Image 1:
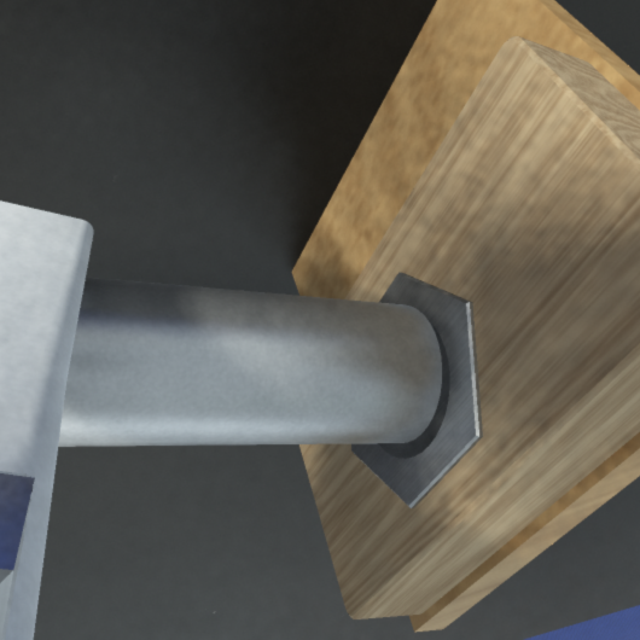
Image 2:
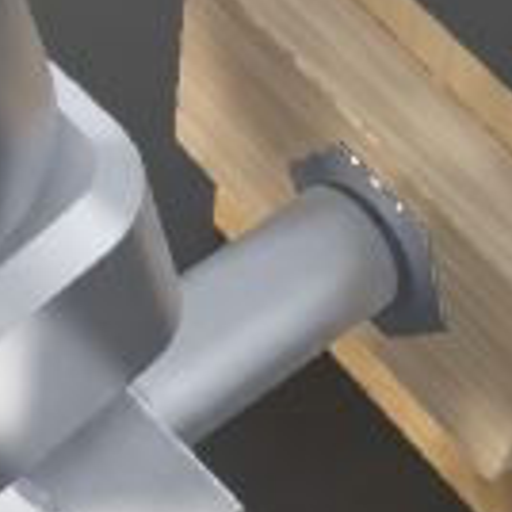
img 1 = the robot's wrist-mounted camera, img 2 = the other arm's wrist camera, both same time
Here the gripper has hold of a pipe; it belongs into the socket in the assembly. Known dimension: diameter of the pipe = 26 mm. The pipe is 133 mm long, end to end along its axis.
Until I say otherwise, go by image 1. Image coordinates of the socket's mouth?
[402, 384]
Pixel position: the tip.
[398, 373]
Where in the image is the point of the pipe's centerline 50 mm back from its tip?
[137, 363]
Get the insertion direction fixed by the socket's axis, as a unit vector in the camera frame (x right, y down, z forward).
[0.90, 0.11, 0.42]
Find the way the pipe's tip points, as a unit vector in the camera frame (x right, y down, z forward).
[0.91, 0.07, 0.41]
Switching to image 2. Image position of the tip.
[347, 246]
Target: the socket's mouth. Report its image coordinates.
[363, 246]
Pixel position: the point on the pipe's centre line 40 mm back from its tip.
[183, 362]
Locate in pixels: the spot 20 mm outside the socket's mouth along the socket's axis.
[280, 302]
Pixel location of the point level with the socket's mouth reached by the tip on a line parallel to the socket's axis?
[355, 241]
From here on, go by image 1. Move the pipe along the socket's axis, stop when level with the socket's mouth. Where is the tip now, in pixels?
[407, 374]
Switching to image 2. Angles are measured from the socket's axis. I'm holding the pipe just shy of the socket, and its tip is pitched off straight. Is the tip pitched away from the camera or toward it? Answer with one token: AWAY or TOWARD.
AWAY
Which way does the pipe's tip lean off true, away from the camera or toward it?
Away
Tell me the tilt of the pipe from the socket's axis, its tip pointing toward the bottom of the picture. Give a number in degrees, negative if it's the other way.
-1
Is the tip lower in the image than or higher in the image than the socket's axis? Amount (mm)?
Higher, 1.7 mm
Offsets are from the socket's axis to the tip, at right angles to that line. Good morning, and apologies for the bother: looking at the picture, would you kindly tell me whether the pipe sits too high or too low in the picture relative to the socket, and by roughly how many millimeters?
Too high, by 1.7 mm
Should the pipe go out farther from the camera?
No
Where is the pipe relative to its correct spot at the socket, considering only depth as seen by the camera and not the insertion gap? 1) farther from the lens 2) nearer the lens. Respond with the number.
1
